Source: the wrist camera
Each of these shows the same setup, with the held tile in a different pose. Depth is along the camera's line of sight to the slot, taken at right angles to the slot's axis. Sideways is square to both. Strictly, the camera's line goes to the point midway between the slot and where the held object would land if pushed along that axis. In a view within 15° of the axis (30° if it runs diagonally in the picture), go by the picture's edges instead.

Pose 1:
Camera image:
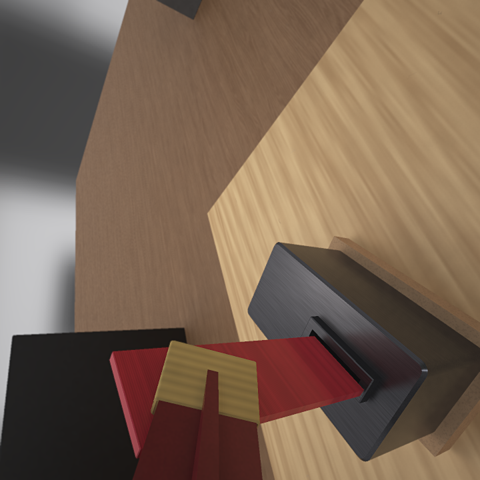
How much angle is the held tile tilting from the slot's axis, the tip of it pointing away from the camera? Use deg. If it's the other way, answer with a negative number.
4
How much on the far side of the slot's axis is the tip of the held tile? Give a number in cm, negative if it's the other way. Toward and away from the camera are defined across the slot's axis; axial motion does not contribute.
-0.3
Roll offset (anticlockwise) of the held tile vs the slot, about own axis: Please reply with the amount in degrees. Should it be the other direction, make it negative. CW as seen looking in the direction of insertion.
-2
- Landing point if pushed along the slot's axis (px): [339, 363]
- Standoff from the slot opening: 0.2 cm

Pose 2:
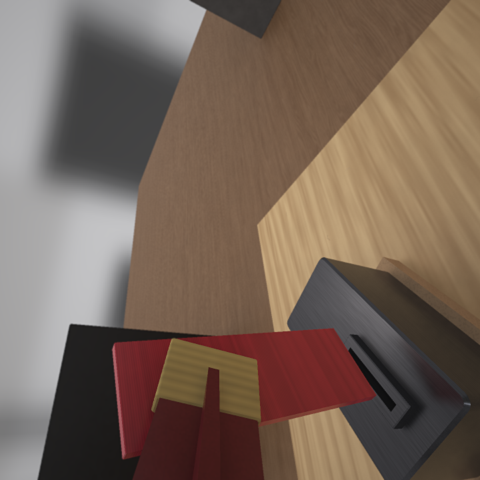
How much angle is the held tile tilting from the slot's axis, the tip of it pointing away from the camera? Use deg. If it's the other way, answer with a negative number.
3
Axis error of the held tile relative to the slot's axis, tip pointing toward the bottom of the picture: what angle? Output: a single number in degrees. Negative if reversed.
-8
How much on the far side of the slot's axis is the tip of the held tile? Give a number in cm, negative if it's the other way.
-0.5
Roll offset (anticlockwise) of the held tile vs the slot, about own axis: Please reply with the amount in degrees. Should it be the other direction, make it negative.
-12
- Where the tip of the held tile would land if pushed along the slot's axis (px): [377, 362]
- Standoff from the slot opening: 1.4 cm

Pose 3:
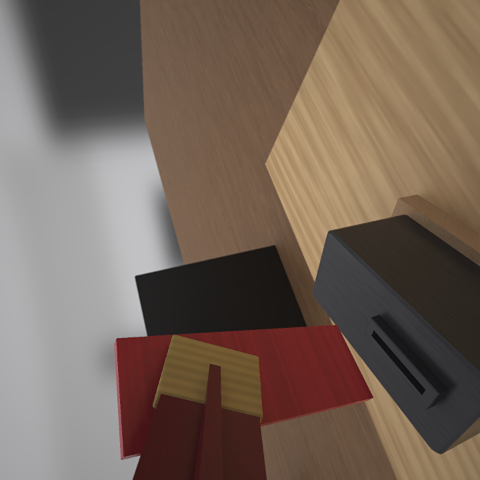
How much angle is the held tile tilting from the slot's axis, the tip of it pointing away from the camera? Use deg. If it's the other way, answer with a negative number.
18
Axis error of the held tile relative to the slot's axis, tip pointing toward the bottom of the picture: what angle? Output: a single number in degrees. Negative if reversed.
8
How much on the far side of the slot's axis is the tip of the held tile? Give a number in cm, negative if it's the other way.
-0.6
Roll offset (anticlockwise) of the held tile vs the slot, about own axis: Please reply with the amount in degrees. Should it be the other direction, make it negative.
-14
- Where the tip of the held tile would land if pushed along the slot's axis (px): [397, 343]
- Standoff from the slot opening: 2.2 cm

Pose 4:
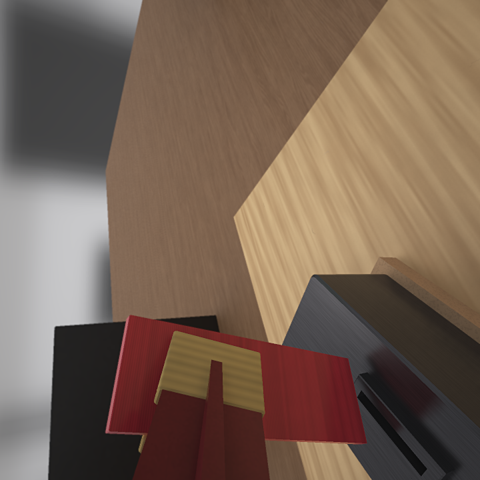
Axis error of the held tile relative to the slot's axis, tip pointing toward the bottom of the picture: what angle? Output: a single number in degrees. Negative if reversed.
13
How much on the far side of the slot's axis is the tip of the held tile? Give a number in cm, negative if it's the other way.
0.5
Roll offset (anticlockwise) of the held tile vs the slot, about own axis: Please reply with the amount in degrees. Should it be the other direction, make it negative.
-28
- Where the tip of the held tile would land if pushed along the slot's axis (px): [362, 396]
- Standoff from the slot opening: 0.4 cm

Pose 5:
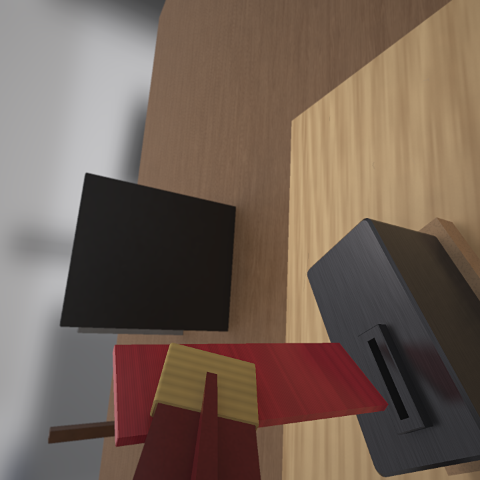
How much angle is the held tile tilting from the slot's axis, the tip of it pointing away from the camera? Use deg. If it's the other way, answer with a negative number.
-3
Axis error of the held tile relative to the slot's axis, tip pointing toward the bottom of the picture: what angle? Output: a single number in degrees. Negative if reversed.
-1
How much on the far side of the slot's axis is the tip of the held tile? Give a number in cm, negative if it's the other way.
0.2
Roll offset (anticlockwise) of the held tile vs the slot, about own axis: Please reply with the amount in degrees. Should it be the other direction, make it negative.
24
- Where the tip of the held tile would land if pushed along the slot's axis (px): [382, 372]
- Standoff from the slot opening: 1.2 cm

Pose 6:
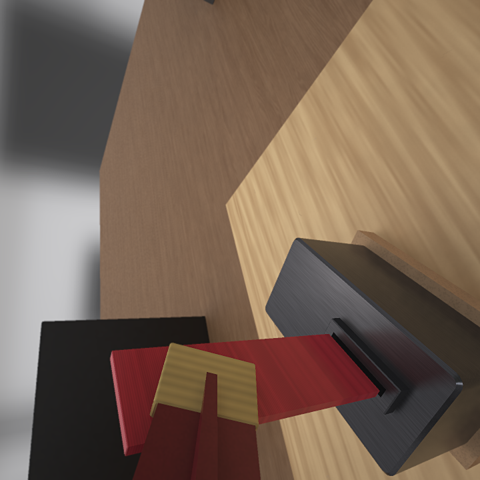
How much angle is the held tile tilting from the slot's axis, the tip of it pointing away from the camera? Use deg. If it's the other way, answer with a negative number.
0
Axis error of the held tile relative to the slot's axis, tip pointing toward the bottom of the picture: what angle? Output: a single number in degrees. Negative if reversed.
0
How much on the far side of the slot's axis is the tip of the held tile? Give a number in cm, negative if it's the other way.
0.0
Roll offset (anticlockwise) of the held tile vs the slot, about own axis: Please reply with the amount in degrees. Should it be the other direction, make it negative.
0
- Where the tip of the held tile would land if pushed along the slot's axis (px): [355, 362]
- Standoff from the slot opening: 0.3 cm

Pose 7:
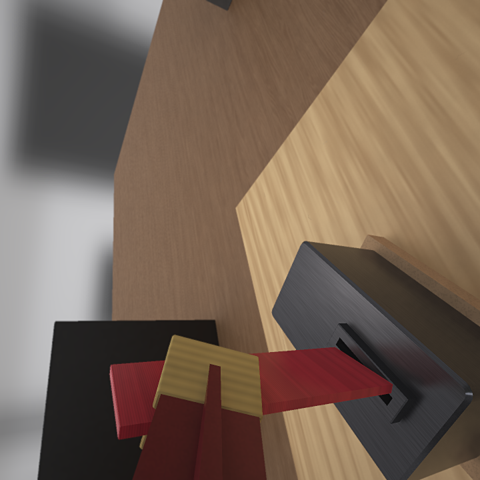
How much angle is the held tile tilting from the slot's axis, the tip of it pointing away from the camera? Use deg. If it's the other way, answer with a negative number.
-4
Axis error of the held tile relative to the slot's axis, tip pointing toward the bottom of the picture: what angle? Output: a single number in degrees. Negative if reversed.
0
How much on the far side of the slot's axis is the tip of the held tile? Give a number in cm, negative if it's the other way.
-0.2
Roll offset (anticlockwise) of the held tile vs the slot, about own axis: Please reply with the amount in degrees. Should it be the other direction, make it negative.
20
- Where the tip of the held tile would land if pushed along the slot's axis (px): [365, 367]
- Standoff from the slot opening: 0.3 cm

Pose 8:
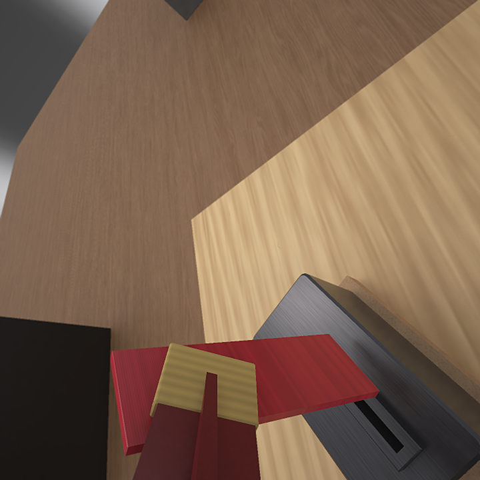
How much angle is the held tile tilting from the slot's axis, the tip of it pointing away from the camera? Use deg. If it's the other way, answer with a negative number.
-17
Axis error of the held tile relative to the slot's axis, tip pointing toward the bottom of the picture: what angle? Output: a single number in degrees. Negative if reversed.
-6
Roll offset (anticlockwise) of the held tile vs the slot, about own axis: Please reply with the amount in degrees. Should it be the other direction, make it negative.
2
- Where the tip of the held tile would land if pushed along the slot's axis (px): [360, 363]
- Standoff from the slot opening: 0.9 cm
